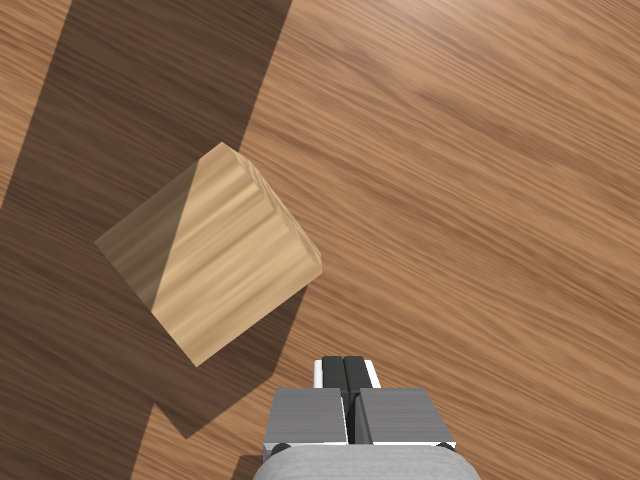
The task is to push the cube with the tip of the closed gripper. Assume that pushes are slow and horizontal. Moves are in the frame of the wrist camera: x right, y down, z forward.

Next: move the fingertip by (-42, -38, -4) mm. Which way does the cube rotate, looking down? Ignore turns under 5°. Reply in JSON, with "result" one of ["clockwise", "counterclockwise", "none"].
{"result": "clockwise"}

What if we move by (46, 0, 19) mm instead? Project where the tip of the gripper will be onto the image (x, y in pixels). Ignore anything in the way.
(446, 370)

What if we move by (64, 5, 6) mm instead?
(503, 394)
